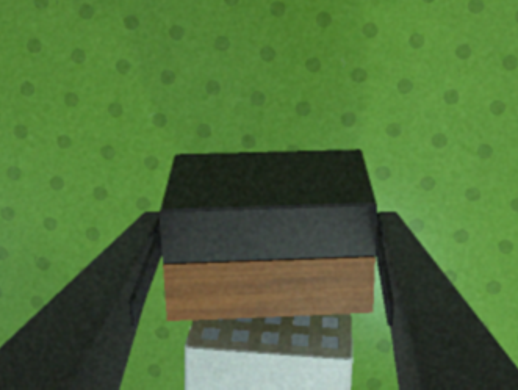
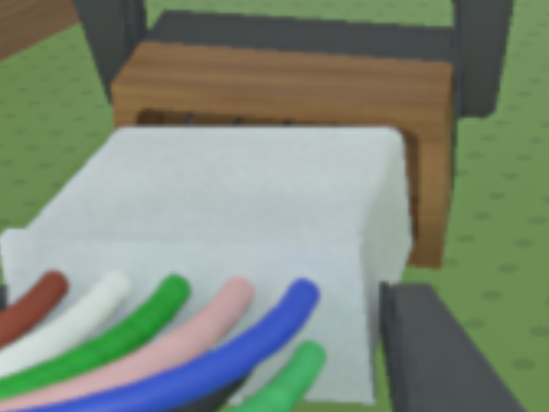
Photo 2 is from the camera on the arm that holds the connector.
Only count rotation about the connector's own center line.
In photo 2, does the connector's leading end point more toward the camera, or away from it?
away
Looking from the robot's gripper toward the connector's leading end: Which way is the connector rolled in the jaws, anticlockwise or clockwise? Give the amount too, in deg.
anticlockwise, 5°
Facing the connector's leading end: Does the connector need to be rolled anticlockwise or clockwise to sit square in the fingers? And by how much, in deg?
anticlockwise, 5°
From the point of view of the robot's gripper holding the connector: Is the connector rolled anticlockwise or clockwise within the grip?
anticlockwise
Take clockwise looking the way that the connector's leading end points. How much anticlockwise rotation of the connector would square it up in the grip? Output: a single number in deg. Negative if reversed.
-5
